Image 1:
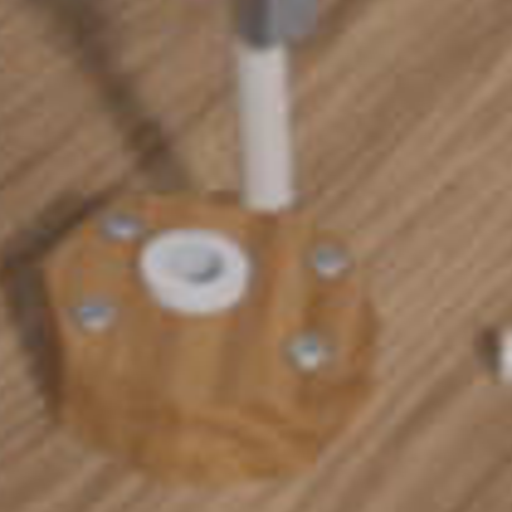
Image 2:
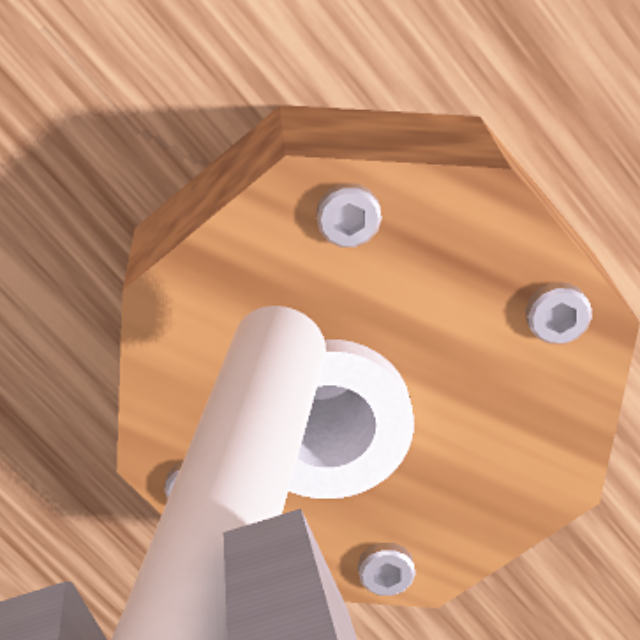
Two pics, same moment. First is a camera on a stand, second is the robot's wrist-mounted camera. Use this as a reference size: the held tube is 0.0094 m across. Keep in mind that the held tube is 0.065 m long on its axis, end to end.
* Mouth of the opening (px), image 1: (194, 264)
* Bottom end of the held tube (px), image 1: (265, 197)
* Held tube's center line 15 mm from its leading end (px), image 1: (261, 122)
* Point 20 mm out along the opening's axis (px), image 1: (204, 173)
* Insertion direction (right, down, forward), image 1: [-0.09, 0.87, 0.49]
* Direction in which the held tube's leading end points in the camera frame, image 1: [0.05, 0.94, 0.34]
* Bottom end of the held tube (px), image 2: (279, 346)
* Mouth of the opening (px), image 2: (328, 427)
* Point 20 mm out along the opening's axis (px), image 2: (341, 532)
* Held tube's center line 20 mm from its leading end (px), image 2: (239, 465)
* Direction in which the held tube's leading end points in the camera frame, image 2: [0.25, -0.49, 0.83]
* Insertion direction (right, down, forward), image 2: [0.05, -0.42, 0.90]
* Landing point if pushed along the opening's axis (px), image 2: (277, 311)
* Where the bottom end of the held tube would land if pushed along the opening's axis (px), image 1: (260, 234)
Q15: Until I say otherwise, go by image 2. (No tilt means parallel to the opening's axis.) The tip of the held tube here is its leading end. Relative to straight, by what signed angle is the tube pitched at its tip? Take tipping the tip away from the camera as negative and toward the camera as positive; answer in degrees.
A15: +4°
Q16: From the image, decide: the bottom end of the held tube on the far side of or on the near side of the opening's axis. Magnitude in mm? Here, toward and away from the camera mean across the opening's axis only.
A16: 14.8 mm to the near side
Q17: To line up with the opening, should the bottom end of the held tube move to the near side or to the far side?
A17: Far side
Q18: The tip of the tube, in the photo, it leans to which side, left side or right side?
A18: right
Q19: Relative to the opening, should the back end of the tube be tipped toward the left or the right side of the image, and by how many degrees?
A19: Toward the right side, 12 degrees
